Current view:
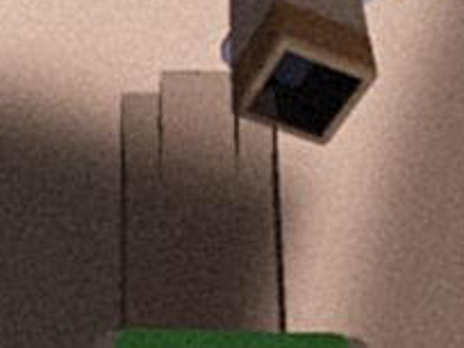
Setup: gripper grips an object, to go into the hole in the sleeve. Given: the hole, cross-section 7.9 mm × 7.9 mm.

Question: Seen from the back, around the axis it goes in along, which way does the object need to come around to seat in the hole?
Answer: Clockwise

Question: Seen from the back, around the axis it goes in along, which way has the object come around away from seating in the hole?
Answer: Counterclockwise

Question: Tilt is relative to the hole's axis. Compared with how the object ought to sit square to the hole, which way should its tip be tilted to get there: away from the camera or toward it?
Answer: Toward it

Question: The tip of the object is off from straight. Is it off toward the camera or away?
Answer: away

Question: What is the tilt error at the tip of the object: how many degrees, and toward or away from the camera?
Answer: 4° away from the camera

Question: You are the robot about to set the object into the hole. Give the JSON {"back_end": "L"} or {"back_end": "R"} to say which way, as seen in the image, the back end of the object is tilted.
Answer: {"back_end": "R"}

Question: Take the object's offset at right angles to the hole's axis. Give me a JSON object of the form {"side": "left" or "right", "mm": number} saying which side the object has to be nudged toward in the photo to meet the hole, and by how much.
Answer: {"side": "right", "mm": 10}

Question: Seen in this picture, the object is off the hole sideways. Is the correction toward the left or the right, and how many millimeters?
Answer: Toward the right, 10 mm

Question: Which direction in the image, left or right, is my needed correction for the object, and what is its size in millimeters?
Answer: Right, 10 mm

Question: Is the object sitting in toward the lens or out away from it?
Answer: in

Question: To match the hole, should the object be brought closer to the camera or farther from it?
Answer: Farther

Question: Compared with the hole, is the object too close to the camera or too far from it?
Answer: Too close
